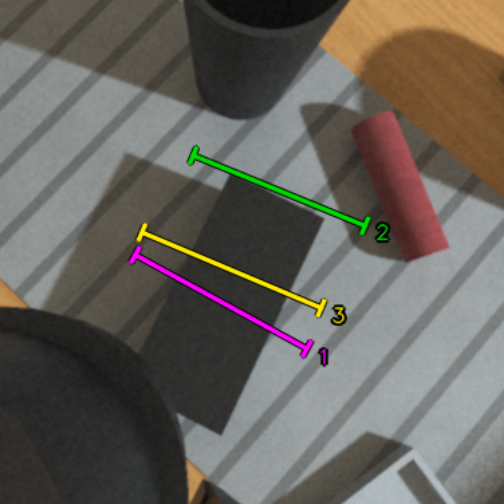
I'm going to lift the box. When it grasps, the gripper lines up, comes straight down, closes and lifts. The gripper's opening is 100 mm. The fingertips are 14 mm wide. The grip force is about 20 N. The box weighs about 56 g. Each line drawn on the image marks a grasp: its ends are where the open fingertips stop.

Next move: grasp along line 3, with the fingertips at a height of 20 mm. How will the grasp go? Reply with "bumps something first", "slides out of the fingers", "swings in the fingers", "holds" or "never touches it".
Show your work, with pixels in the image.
Open fingertips: (141, 232) and (321, 307)
Way in: clear.
The fingers overlap it by 17 mm from their tips.
Width at the pads: 52 mm
Once gripped, the pads press on it head-on.
Weight: about 56 g
Center of mass: (223, 302), 17 mm horizontally from the middle of where it's gripped
The pads can hold that.
Answer: holds
